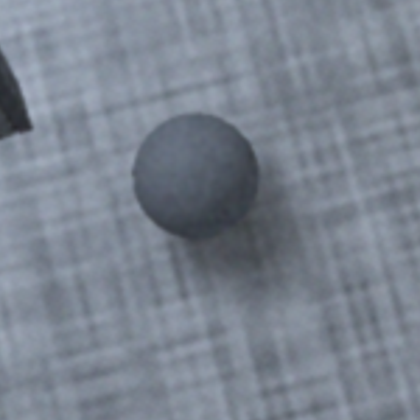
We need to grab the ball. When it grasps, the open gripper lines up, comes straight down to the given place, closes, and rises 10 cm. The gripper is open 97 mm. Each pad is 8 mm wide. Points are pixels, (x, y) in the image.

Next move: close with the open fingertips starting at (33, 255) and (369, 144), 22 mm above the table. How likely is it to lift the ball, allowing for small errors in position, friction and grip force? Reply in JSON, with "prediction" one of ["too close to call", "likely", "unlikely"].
{"prediction": "too close to call"}
